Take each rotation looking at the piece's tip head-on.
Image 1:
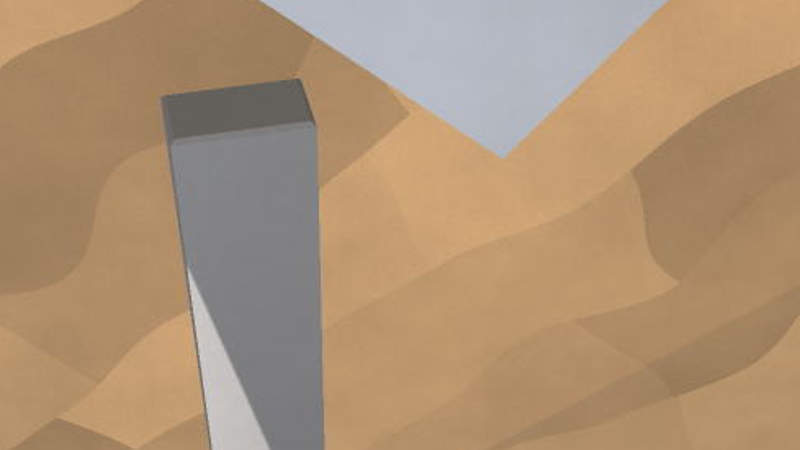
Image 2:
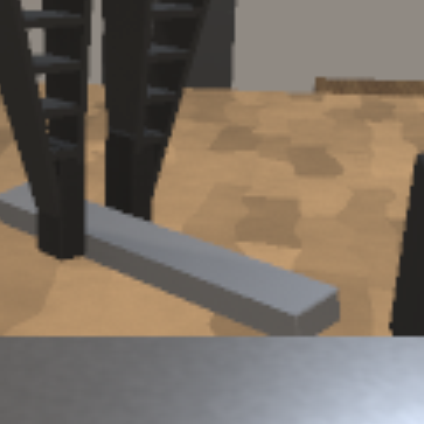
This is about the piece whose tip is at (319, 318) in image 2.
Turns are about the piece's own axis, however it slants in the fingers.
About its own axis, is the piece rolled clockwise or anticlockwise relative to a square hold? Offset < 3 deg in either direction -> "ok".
anticlockwise
